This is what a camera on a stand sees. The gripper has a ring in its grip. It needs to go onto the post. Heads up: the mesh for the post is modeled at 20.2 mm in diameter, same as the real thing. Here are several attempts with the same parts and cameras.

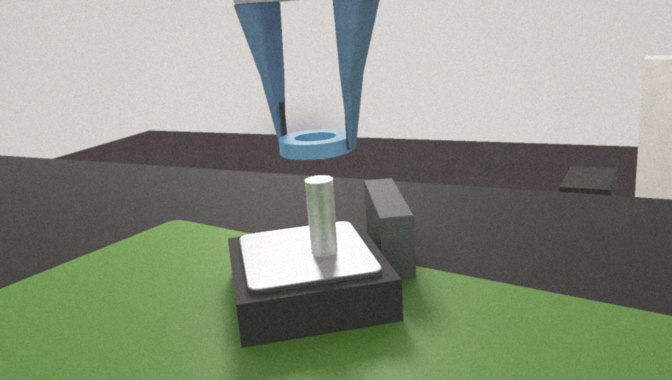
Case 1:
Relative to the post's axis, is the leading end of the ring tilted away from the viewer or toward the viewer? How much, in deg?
0°
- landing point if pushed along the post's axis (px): (318, 179)
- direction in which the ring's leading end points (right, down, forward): [0.07, 0.96, 0.28]
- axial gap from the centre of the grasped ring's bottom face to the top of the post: 21.0 mm

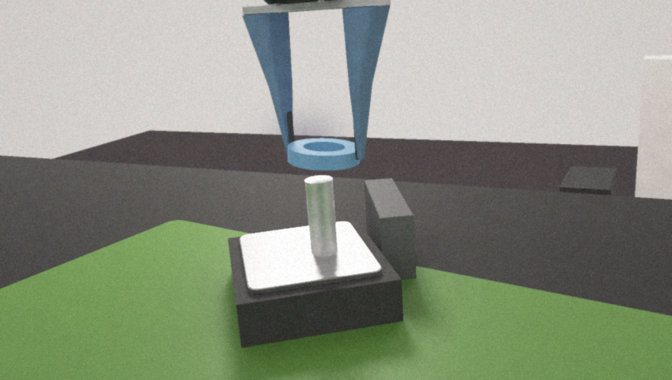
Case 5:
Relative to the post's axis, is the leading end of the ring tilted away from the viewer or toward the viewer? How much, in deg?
away, 1°
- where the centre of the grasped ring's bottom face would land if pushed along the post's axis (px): (325, 179)
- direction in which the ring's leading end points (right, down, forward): [-0.02, 0.95, 0.30]
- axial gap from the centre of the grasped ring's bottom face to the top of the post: 13.7 mm
